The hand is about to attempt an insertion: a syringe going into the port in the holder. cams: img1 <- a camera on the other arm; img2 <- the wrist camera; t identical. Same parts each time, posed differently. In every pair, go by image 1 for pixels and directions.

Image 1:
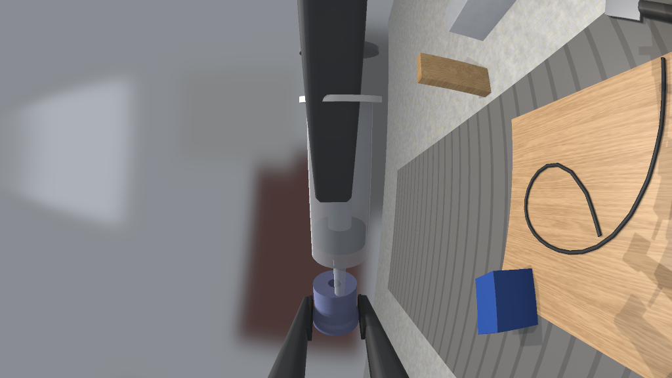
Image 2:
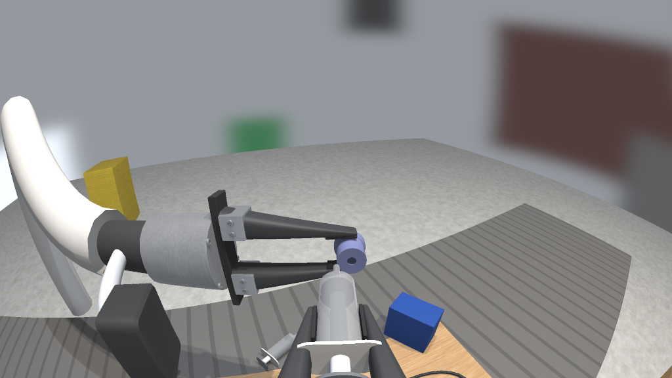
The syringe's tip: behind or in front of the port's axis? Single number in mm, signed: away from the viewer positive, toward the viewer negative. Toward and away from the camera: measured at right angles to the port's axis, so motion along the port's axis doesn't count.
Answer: -9.7

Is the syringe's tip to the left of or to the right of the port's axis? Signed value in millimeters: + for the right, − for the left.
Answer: 1.8

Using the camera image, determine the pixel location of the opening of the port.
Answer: [334, 283]

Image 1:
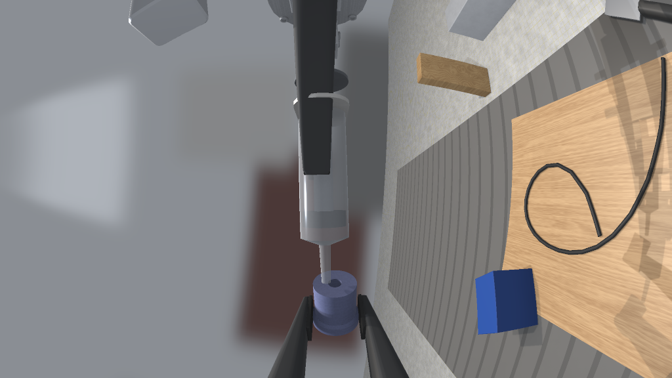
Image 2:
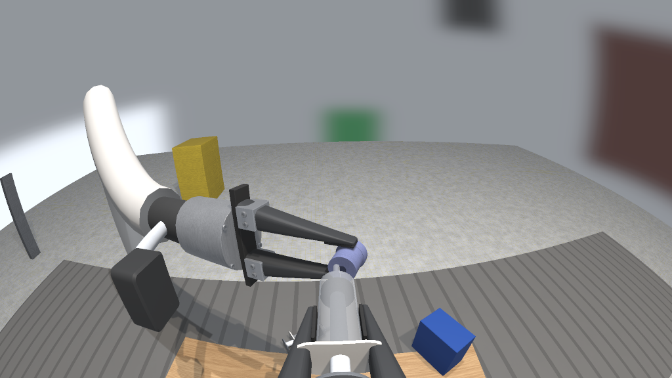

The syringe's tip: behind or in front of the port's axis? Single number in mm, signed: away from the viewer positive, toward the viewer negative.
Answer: -2.5

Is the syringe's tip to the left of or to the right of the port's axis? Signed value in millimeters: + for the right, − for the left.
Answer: -3.6

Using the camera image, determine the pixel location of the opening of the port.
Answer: [334, 283]

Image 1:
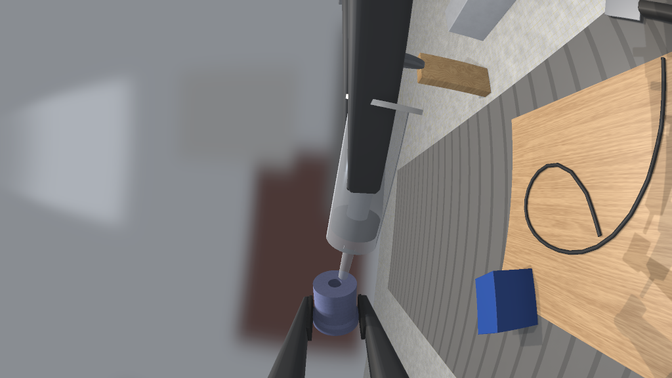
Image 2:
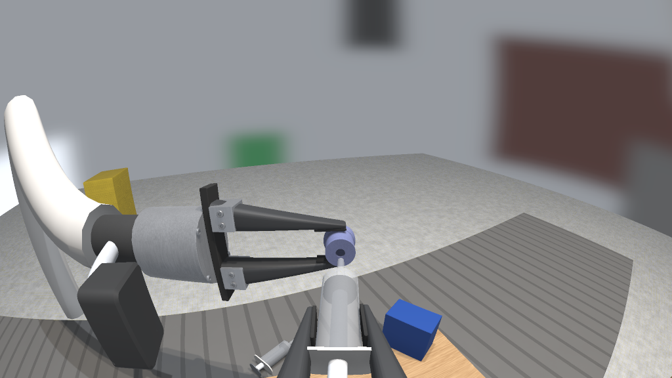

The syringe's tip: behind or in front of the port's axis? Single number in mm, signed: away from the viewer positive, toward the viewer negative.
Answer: 0.2

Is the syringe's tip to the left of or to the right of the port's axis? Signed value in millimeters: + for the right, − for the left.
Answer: 3.4

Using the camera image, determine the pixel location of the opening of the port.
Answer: [334, 283]

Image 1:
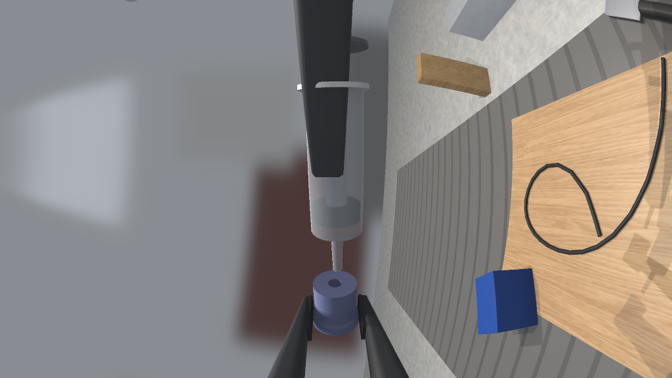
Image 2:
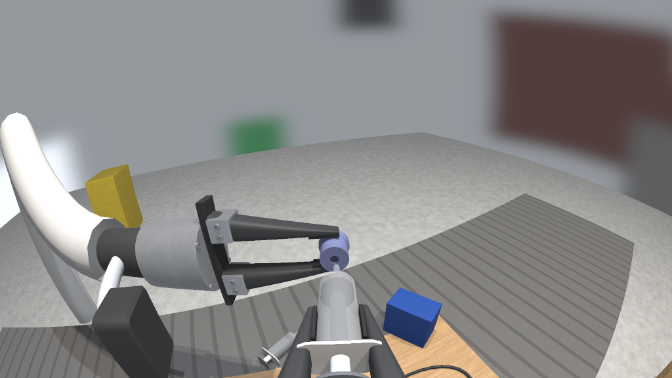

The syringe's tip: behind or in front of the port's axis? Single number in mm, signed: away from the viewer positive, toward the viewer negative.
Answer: 1.0

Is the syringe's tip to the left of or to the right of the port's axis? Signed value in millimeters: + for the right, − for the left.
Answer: 1.3

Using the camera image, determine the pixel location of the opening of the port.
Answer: [334, 283]

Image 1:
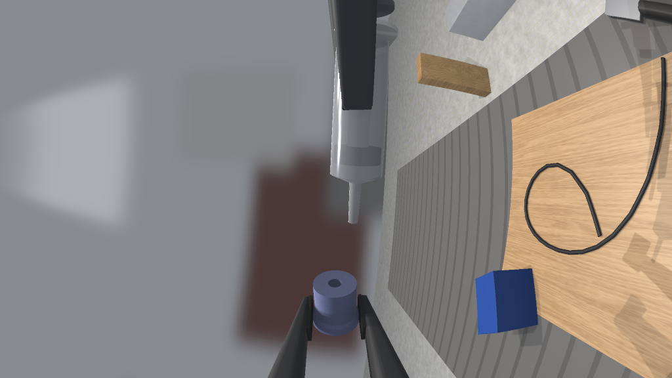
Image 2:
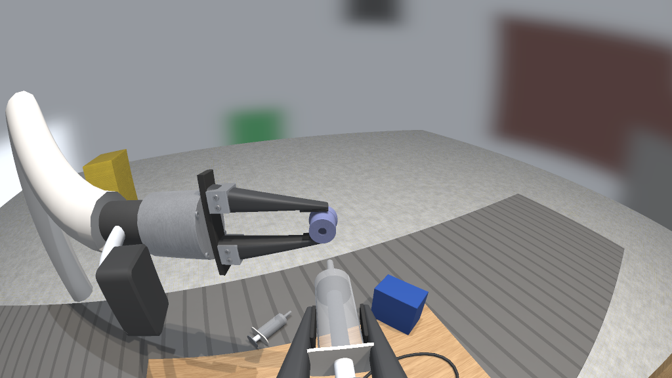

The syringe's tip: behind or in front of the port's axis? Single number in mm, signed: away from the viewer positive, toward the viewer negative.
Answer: 5.1

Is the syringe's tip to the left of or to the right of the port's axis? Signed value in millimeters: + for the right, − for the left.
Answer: 7.5

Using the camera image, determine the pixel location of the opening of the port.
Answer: [334, 283]
